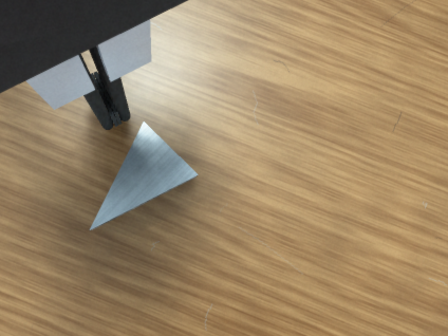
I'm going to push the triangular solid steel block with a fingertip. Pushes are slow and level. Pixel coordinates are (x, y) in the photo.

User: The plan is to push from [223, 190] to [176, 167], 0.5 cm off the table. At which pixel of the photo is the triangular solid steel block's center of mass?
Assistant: [144, 176]

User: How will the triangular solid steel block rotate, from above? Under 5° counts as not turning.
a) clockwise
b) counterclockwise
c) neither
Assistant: b
